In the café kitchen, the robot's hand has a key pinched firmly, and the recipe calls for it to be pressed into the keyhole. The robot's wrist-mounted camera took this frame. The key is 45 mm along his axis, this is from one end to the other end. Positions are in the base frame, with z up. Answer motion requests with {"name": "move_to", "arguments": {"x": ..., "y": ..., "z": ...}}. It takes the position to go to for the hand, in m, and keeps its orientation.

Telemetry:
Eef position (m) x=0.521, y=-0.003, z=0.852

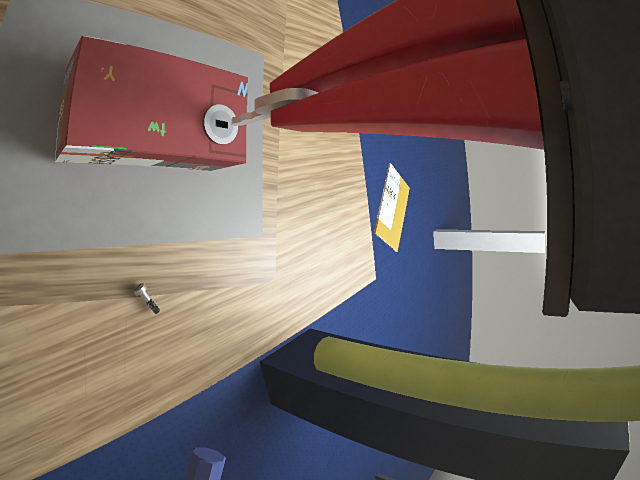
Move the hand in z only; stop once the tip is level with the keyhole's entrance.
{"name": "move_to", "arguments": {"x": 0.521, "y": -0.003, "z": 0.847}}
